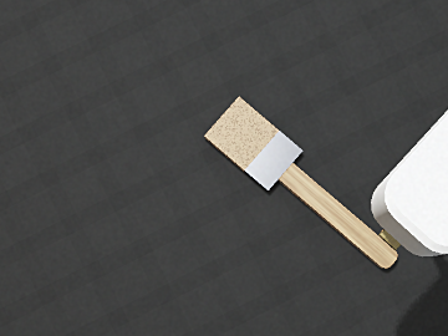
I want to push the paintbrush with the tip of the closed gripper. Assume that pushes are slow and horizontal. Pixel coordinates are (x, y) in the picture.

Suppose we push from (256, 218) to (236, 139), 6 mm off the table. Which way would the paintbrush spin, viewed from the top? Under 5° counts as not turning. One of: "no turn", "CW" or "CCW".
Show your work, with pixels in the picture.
In the picture, it goes mostly up.
The center of mass is at (289, 175).
The push's line passes left of the center of mass.
Pushing up, left of the center of mass, turns it clockwise.
Answer: CW
